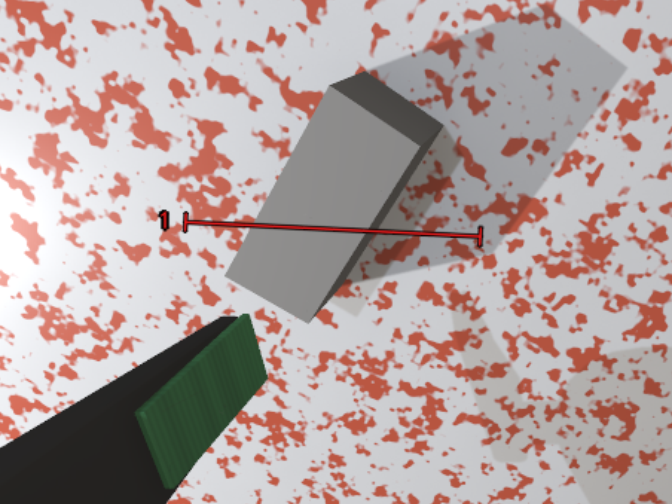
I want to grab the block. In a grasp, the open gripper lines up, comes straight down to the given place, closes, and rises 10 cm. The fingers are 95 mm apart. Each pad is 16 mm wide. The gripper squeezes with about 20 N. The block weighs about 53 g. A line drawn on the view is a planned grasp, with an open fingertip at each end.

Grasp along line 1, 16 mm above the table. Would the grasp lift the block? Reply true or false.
true
